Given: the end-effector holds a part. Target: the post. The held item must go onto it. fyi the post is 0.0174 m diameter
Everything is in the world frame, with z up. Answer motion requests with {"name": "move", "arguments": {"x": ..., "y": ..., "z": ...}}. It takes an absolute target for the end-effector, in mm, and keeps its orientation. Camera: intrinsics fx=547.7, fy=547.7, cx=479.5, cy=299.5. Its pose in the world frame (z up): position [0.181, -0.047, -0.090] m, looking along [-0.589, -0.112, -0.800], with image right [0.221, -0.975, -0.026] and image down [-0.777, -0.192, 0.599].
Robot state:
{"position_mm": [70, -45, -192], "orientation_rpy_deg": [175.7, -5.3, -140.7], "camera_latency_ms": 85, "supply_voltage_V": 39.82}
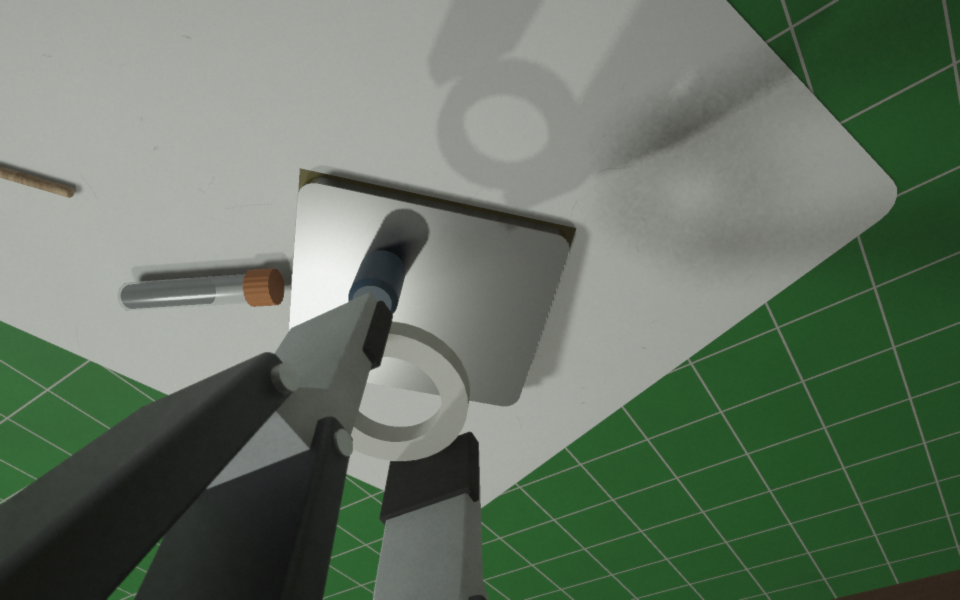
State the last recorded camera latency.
85 ms

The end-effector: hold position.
{"name": "move", "arguments": {"x": 70, "y": -45, "z": -192}}

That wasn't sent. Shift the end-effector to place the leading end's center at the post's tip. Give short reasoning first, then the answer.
Now at [70, -45, -192]
Move by [-7, 13, -43]
x: 70 - 7 = 63
y: -45 + 13 = -32
z: -192 - 43 = -235
Answer: {"name": "move", "arguments": {"x": 63, "y": -32, "z": -235}}
